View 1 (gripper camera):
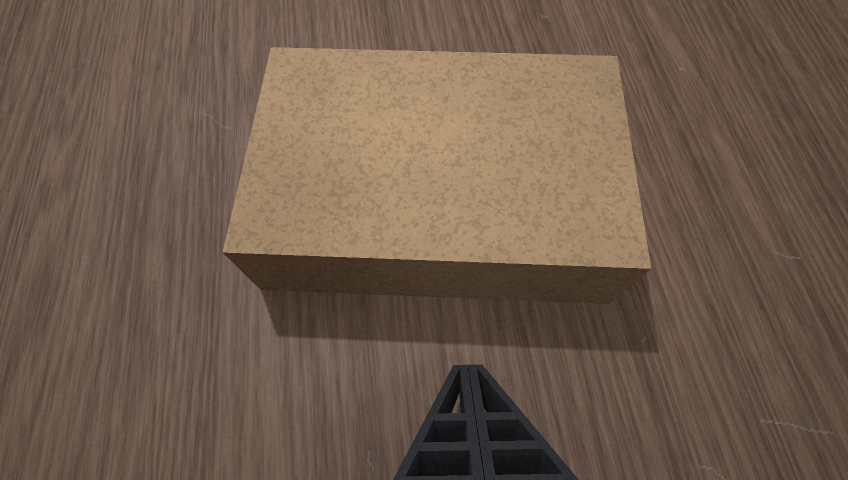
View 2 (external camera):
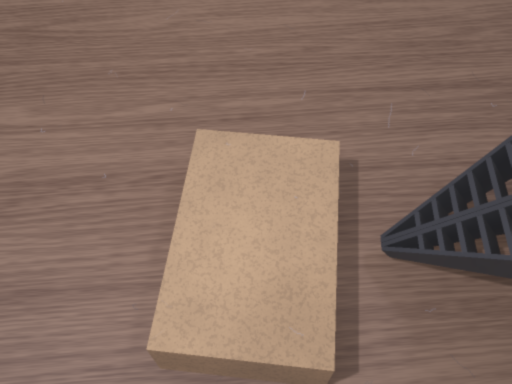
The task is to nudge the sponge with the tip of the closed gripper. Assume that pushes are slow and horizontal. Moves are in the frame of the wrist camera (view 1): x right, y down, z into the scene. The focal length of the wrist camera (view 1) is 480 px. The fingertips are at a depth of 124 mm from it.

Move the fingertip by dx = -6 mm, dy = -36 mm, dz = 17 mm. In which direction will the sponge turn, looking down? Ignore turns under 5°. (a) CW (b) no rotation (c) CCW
b

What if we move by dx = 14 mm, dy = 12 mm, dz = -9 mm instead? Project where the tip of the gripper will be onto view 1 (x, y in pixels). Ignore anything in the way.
[527, 438]
